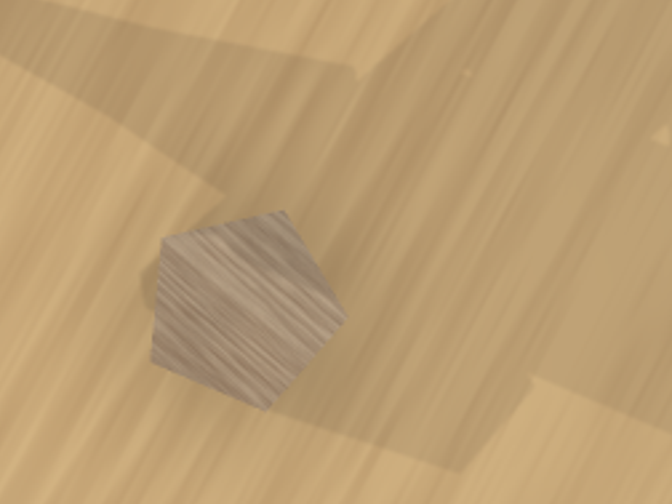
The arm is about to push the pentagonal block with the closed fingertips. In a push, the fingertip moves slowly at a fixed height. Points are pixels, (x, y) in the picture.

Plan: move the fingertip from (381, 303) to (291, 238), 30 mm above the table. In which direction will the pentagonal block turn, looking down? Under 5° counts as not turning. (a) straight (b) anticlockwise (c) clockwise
b
